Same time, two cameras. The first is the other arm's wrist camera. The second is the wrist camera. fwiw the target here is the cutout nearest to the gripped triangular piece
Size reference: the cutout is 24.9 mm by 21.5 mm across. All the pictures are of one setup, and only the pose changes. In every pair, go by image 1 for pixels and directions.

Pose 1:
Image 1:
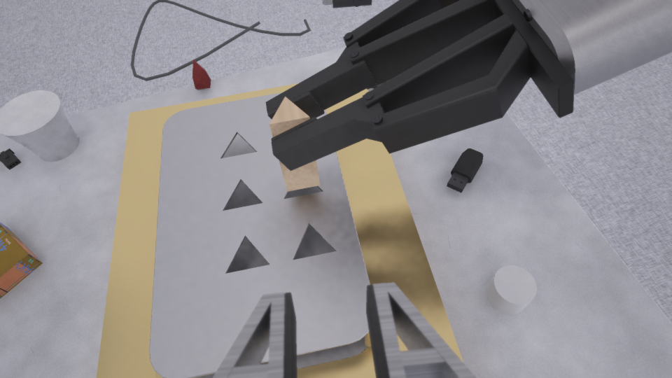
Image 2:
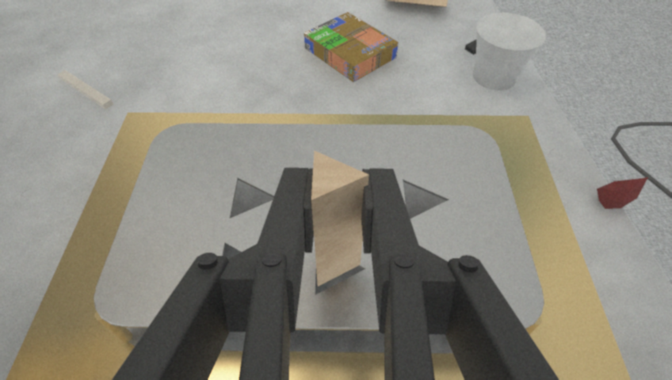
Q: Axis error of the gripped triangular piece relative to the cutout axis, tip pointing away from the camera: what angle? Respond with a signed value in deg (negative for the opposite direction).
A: 0

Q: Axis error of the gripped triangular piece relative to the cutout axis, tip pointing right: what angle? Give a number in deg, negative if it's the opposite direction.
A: 0

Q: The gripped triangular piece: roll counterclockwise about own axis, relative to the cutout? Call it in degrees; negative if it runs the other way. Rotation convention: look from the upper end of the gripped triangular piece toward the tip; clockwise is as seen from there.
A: 0

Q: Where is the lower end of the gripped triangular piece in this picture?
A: [302, 180]

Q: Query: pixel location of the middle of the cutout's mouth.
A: [302, 185]

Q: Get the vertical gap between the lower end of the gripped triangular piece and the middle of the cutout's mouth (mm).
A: 5 mm

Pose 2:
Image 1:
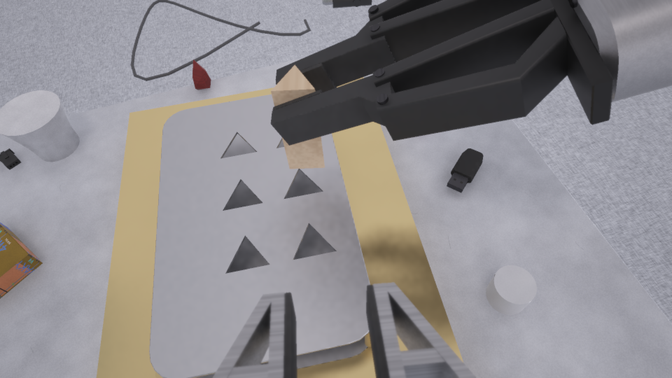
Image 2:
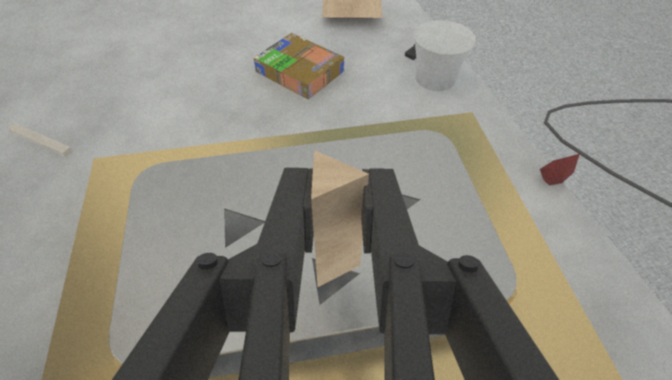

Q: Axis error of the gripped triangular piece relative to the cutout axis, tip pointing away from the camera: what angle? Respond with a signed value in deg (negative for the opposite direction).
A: 0

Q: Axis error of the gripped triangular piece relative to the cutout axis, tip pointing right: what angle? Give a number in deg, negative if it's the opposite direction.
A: 0

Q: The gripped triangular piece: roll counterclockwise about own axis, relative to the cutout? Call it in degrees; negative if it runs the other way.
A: -11

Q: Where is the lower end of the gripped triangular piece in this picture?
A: [307, 160]

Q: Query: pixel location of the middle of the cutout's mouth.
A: [302, 185]

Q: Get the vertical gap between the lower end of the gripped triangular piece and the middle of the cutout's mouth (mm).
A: 24 mm

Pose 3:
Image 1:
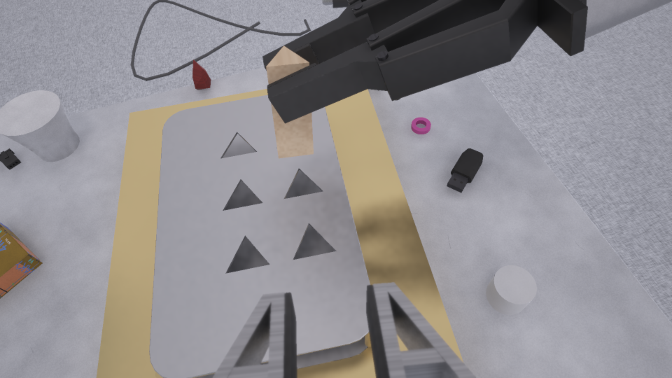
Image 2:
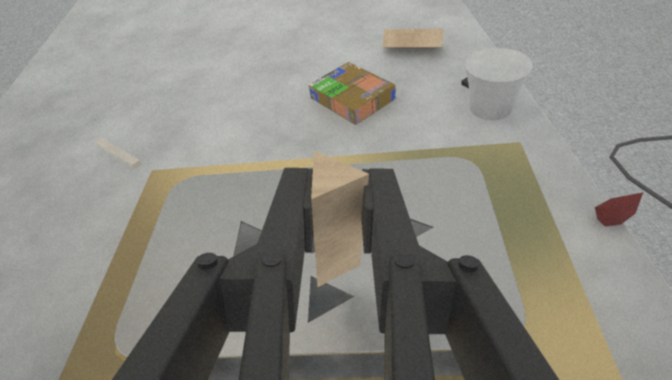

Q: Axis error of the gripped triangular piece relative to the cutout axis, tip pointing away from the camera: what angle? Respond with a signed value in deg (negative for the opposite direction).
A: -7

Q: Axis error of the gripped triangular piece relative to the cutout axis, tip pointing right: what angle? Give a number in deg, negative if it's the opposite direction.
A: -5

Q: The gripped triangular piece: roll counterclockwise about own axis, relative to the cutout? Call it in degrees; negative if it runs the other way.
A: 0

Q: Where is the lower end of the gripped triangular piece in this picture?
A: [294, 149]

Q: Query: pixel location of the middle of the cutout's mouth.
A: [302, 185]

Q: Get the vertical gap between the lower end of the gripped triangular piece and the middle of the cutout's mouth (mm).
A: 27 mm
